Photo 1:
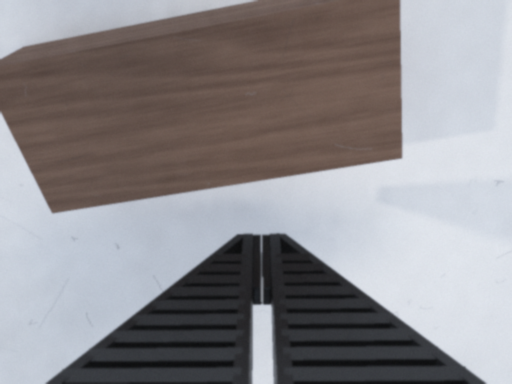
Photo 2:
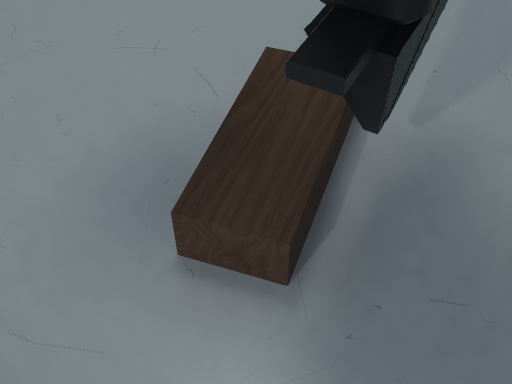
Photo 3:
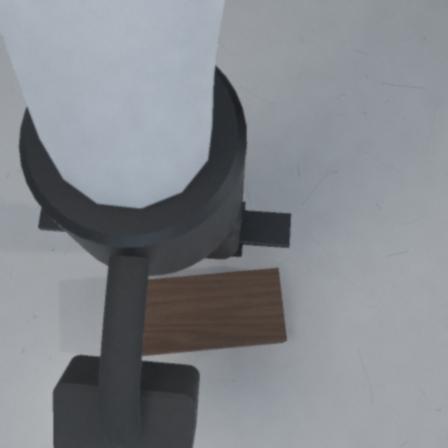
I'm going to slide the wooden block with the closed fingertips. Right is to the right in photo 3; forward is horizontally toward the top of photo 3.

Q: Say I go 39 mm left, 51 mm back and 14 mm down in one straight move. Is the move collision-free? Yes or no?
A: No
